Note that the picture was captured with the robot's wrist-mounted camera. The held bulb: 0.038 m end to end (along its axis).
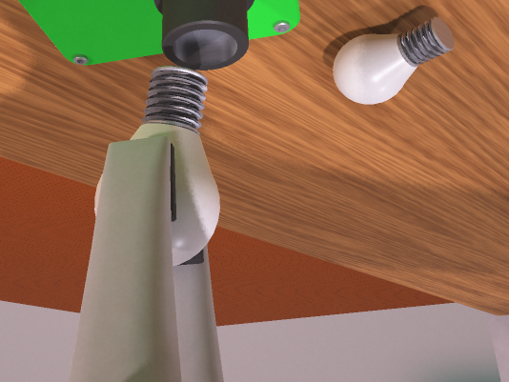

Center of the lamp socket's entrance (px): [204, 48]
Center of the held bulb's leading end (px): [180, 75]
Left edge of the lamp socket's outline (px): [172, 49]
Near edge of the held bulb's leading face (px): [178, 65]
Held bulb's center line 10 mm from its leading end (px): [171, 122]
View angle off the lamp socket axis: 56 deg
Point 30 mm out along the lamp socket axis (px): [207, 186]
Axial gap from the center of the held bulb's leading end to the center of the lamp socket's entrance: 5.8 mm
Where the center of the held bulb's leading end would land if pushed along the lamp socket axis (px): [180, 51]
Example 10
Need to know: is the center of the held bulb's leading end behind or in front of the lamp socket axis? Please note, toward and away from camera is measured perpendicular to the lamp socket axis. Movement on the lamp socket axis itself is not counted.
Behind
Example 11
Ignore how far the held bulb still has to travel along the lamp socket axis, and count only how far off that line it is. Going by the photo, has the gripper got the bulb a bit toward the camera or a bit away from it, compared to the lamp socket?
A bit away from the camera, 1.0 mm.
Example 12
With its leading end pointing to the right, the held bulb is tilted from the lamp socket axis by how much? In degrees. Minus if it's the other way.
10
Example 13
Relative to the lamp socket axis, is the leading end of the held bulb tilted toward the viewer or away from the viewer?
Toward
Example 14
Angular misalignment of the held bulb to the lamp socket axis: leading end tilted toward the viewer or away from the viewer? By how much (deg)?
Toward, 11 deg
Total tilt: 15 deg
